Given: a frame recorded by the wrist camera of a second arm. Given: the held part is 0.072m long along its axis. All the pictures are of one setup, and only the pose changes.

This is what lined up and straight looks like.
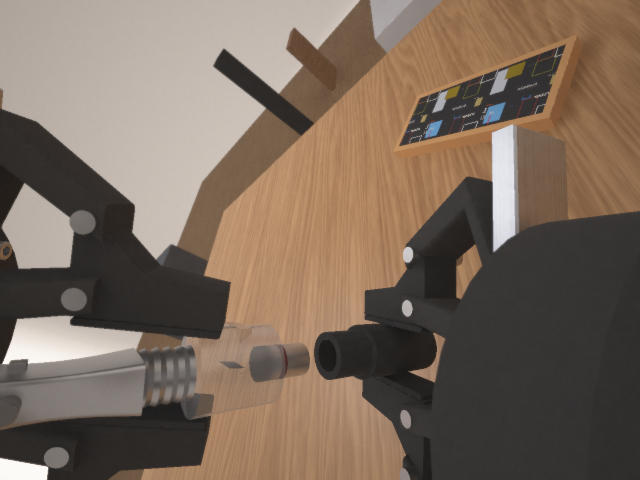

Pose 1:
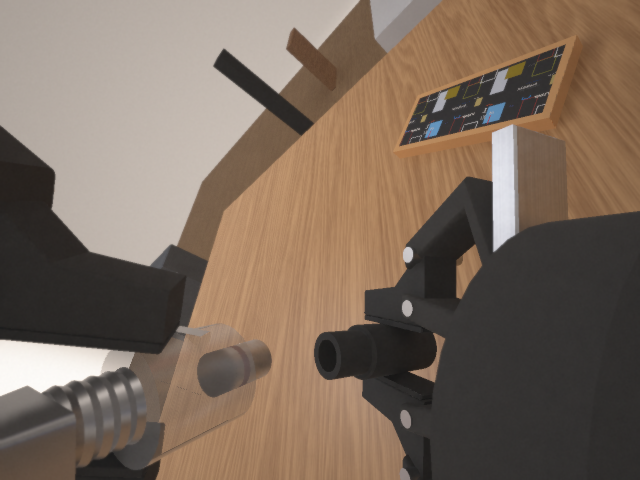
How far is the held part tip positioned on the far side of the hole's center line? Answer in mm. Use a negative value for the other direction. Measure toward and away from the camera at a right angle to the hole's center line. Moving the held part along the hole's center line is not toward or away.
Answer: -7.7
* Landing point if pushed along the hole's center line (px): [342, 348]
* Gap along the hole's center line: 24.9 mm

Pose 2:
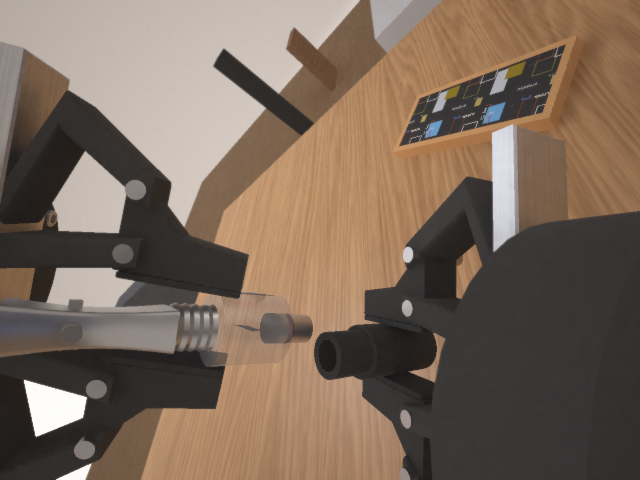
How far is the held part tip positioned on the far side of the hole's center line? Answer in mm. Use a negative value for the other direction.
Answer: 8.2
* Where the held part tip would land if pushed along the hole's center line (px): [309, 328]
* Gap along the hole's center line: 1.4 mm

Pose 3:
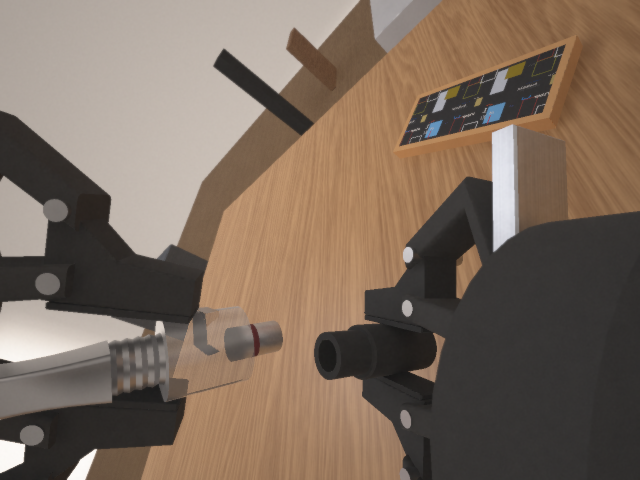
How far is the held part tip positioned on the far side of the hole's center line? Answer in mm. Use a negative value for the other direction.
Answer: 5.1
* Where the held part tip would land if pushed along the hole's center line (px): [315, 332]
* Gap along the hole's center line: 13.3 mm

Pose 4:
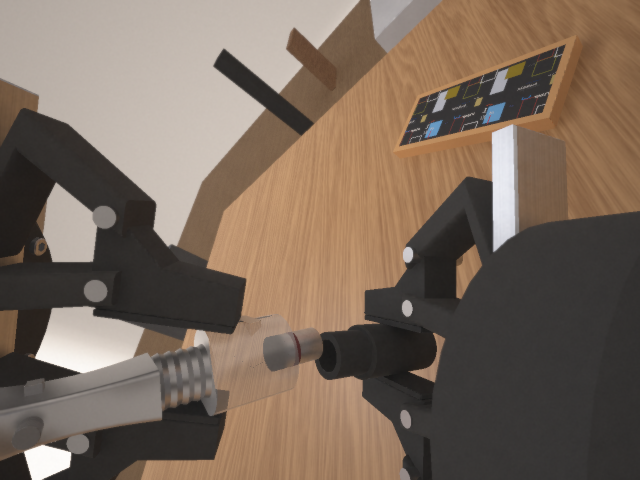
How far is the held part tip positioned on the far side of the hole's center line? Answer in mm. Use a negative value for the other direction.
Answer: -2.9
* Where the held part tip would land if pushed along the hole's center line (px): [331, 341]
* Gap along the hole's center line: 5.7 mm

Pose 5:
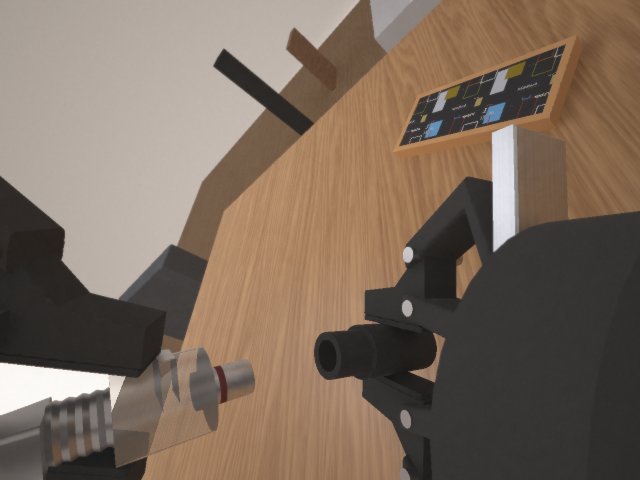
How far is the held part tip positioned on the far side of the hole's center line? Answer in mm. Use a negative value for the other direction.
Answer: 2.6
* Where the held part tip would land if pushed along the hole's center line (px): [322, 365]
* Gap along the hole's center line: 23.1 mm

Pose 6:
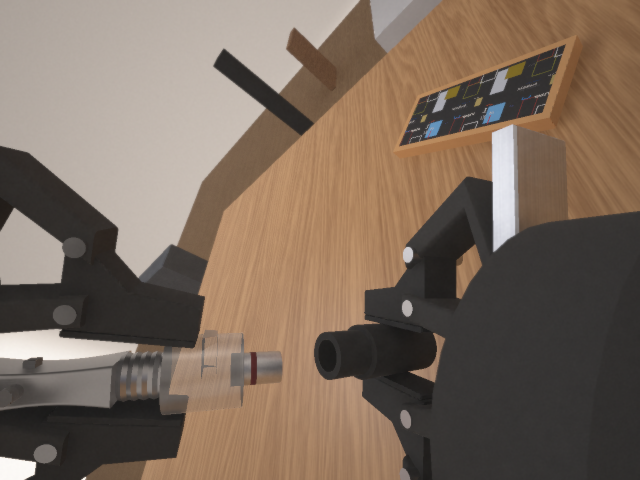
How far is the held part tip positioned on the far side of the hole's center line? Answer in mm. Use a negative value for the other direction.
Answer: 7.3
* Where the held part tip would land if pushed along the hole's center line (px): [313, 362]
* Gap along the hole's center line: 11.4 mm
